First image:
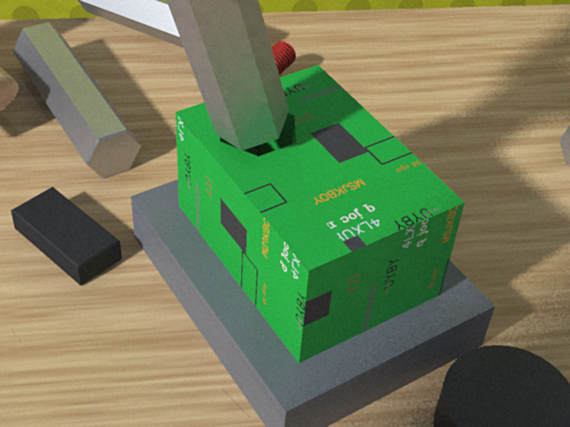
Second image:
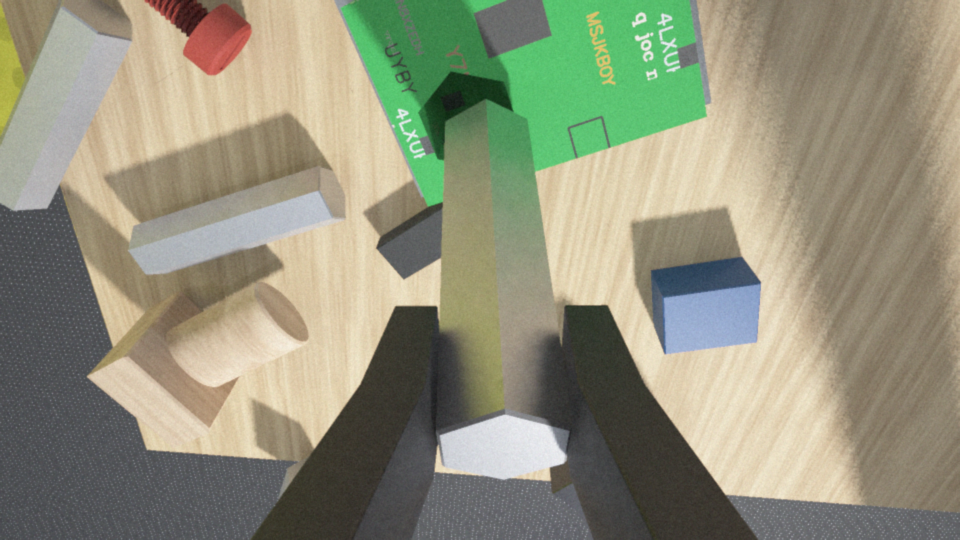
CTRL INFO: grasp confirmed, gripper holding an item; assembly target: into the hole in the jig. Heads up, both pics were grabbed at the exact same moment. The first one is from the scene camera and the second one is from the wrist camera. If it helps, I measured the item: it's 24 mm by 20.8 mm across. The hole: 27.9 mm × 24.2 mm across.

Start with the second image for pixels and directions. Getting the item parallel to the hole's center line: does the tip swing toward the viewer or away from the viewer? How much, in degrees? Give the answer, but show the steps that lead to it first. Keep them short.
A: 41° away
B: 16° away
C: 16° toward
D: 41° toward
If it were straight, the item would be seen about 18° from end-on
It's seen about 34° from end-on
Its tail end leans 34 - 18 = 16° away from the viewer, so its tip points toward the viewer
Answer: B

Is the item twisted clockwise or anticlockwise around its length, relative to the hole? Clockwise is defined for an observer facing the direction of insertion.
clockwise

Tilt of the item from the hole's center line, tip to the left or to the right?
left

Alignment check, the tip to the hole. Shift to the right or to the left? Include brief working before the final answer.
Tip at (486, 139), hole at (469, 121)
Gap along the axis ≈ 6.0 mm
Pushed straight in, it lands at (487, 131)
Its miss has a component of 18.6 px to the right
Scale that way ≈ 3.71 px/mm
Offset = 18.6 / 3.71 = 5.0 mm
Answer: left

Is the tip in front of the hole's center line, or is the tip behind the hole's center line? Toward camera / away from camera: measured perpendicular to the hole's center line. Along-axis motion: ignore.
behind
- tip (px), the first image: (253, 123)
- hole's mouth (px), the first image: (257, 128)
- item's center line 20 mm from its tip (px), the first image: (237, 77)
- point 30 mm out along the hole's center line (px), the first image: (261, 50)
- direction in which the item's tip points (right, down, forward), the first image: [0.20, 0.62, 0.76]
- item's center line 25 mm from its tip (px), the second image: (490, 200)
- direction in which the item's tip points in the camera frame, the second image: [-0.02, -0.73, 0.68]
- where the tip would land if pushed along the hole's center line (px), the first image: (252, 138)

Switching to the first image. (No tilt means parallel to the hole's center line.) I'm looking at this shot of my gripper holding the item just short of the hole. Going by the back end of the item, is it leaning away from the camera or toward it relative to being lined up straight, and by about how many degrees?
Toward the camera, 6°

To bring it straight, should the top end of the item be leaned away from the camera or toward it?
Lean it 6 degrees away from the camera.
